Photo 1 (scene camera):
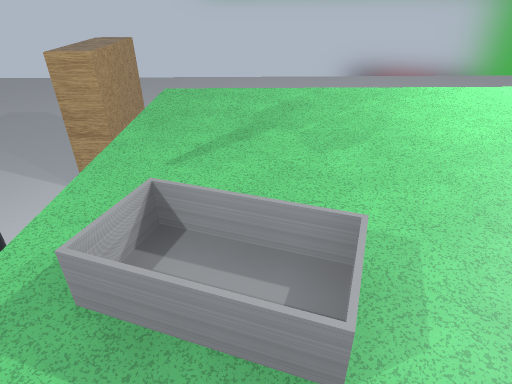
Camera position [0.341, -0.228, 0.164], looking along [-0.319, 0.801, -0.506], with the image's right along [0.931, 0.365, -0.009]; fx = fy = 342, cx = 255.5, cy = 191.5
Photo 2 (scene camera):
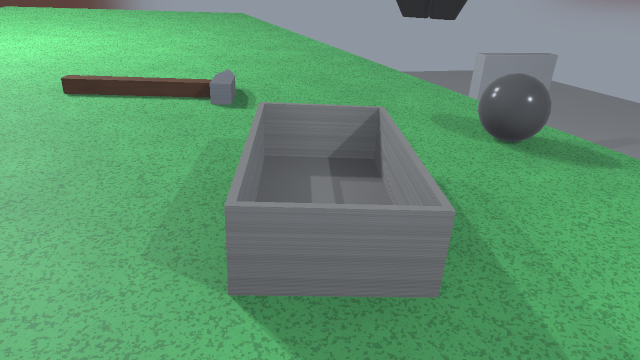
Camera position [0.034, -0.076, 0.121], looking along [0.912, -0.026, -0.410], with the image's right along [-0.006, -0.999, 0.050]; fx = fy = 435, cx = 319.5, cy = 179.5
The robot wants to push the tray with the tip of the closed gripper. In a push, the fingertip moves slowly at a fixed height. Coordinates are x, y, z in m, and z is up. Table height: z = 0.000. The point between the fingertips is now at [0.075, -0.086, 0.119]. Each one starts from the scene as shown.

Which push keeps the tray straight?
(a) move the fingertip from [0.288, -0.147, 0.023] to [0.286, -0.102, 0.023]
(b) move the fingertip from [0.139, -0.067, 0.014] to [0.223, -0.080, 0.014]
(b)

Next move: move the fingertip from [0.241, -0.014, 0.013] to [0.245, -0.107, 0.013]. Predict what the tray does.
It slides, and turns counterclockwise by about 30° (seen from above).

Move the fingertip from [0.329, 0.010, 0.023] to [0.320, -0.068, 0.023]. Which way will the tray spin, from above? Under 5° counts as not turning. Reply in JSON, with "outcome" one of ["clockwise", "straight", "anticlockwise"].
{"outcome": "clockwise"}

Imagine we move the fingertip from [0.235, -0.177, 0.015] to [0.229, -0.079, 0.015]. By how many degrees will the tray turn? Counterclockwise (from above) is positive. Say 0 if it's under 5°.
-31

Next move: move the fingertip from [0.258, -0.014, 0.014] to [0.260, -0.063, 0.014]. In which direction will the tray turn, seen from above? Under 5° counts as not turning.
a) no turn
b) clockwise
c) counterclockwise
a

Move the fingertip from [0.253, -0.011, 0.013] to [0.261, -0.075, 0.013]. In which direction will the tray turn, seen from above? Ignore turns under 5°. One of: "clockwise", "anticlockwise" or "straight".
straight

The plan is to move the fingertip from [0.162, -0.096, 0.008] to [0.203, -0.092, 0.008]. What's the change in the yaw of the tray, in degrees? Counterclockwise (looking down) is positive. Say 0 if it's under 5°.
0

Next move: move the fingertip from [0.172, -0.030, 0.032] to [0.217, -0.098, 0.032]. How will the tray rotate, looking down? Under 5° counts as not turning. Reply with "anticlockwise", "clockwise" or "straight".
anticlockwise
